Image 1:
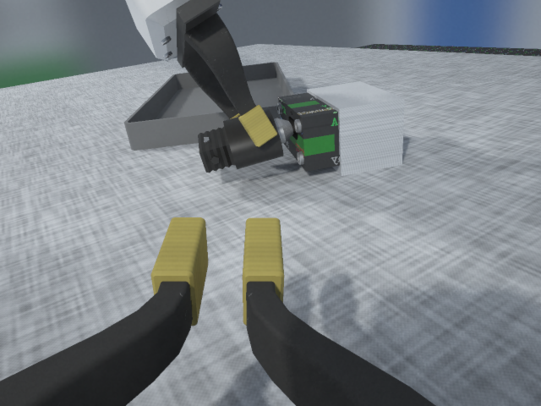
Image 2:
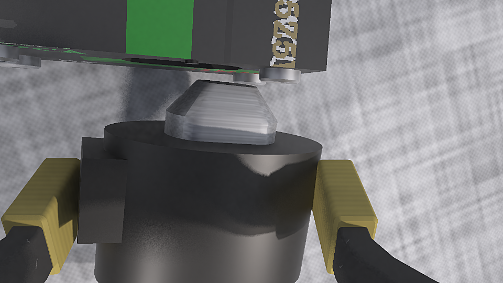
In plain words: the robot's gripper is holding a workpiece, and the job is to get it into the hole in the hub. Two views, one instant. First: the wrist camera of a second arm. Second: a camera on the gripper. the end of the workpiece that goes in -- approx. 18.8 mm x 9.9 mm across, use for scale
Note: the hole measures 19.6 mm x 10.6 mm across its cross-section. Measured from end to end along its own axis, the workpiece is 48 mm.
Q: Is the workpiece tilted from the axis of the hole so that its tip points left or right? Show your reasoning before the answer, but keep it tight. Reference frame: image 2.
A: Tip at (227, 83)
30 mm back along its center line: (205, 252)
If it were straight, that would be at (217, 262)
The difference has a component of 11.2 px left
At about 5.79 px/mm, that's 11.2 / 5.79 = 1.9 mm
Its back end leans asin(1.9 / 30) = 4° that way, so its tip points right
Answer: Right
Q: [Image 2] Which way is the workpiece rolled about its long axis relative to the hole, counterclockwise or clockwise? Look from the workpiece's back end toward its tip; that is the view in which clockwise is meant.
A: Clockwise
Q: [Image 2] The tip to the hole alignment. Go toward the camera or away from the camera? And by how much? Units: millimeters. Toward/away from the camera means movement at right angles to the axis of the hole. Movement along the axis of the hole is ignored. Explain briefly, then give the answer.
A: Image 2: tip at (227, 83), hole at (183, 64)
Image 1: tip at (290, 127), hole at (293, 127)
Let g be the gap along the axis, d the offset away from image 2's camera, and s the offset to the right in image 2
s ≈ 7.2 mm
In image 2 it looks 2.5 mm out along the axis: 1.0 g + 0.07 d = 2.5
In image 1 it looks -0.4 mm across the axis (down is positive): 0.99 d + 0.11 s = -0.4
Solving: g = 2.6 mm, d = -1.2 mm
Answer: Away, 1.2 mm
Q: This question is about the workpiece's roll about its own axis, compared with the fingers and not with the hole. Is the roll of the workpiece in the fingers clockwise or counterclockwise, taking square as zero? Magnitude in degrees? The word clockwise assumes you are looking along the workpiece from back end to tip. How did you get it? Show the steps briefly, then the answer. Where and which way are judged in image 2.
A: Across its tip, its midline runs from (197, 80) to (255, 86)
Square in the fingers, that would run from (197, 79) to (257, 87)
So it's rolled about 19° clockwise
Answer: Clockwise, 19 deg
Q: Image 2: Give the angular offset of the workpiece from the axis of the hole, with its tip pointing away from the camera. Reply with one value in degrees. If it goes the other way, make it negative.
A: -7
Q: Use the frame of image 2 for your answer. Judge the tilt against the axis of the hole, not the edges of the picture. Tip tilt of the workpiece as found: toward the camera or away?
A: As found, the tip is tilted 7° toward the camera.
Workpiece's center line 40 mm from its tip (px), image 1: (216, 148)
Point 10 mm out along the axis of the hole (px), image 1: (274, 130)
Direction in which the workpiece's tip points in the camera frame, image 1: [0.96, -0.28, 0.04]
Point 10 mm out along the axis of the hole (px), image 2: (181, 125)
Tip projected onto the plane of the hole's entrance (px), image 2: (228, 66)
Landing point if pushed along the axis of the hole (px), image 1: (295, 126)
